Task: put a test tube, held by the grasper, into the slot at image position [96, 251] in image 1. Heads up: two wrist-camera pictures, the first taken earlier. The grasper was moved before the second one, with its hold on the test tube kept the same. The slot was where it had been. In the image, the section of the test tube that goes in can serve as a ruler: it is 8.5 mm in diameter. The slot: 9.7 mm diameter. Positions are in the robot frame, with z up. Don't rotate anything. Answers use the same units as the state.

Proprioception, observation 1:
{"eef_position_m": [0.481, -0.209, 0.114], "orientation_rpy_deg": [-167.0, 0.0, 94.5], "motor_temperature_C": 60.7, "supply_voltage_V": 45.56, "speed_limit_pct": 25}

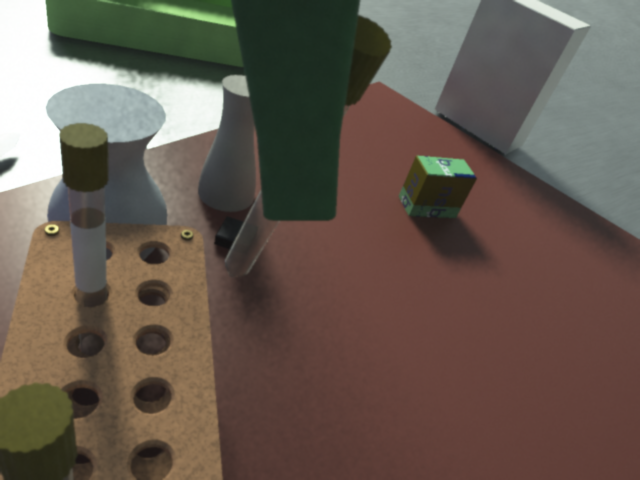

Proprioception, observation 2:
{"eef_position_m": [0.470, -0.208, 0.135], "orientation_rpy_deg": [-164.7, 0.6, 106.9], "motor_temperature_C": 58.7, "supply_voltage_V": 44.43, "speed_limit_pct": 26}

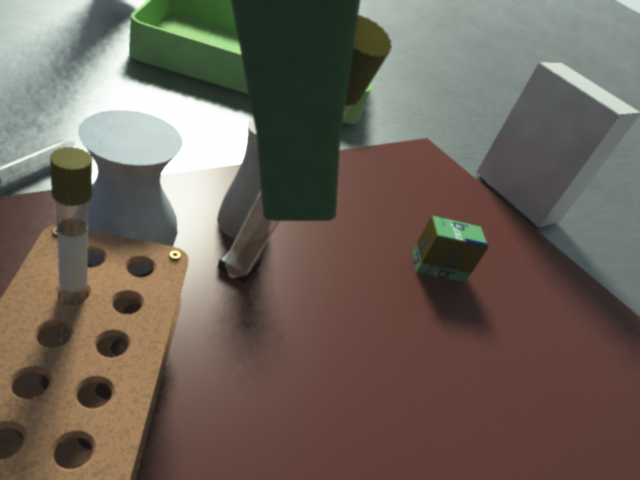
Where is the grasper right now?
[0.470, -0.208, 0.135]
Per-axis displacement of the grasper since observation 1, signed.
[-0.011, 0.001, 0.021]
